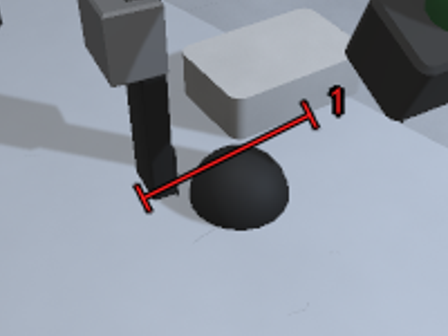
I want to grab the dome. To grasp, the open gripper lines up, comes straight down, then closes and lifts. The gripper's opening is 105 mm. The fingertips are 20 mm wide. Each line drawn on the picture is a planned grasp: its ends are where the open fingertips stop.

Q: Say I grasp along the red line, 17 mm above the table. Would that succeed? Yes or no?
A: No
